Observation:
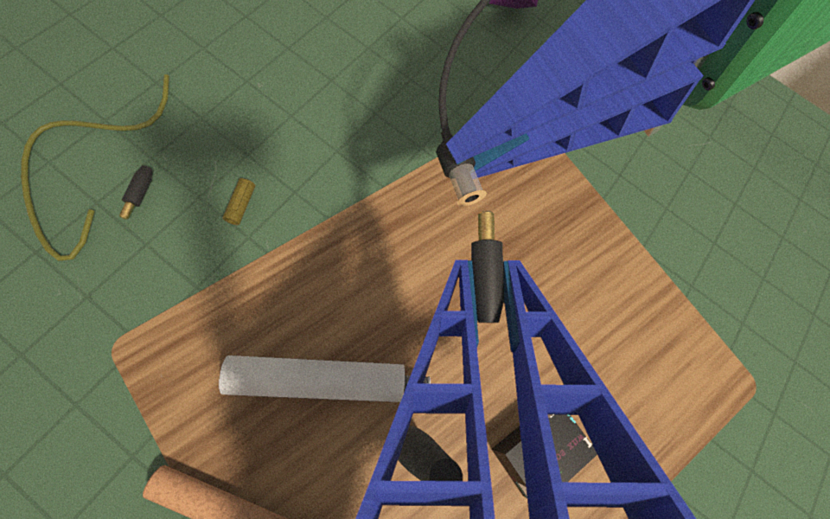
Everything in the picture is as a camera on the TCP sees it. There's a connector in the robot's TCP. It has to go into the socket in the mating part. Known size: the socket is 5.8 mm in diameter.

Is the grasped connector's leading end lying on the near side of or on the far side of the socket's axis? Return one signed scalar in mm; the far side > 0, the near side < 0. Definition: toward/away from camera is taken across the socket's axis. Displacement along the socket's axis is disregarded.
-10
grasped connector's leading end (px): (486, 212)
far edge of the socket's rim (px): (472, 201)
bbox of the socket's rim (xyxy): [464, 194, 479, 202]
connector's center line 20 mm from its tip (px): (487, 269)
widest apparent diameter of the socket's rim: 16 px
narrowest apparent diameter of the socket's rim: 6 px
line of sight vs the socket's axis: 69°
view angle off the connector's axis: 73°
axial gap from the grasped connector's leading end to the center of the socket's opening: 10 mm
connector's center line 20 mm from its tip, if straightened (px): (507, 265)
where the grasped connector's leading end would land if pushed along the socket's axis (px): (475, 186)
